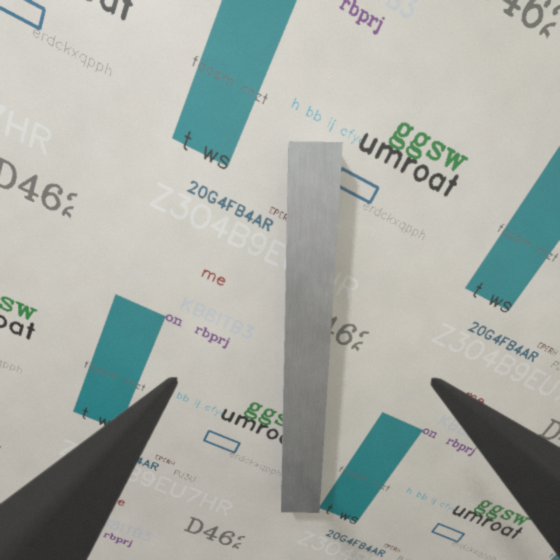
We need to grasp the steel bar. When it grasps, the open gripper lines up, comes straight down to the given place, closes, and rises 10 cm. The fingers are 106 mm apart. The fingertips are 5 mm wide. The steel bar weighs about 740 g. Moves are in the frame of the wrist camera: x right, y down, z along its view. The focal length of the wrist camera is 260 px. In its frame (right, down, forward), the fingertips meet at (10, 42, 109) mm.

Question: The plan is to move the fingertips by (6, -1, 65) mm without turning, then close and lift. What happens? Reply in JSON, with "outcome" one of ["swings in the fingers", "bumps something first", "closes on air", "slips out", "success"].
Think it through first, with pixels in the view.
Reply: Open fingertips: (225, 341) and (383, 342)
Their height above the table: 4 mm
Way in: clear.
The fingers overlap it by 8 mm from their tips.
Width at the pads: 28 mm
Once gripped, the pads press on it head-on.
Weight: about 740 g
Center of mass: (305, 353), 7 mm horizontally from the middle of where it's gripped
The pads can hold that.
Answer: {"outcome": "success"}

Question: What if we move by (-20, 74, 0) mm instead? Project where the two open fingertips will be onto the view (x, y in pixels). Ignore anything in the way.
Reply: (129, 556) and (382, 557)

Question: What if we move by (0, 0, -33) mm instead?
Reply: (132, 425) and (497, 426)
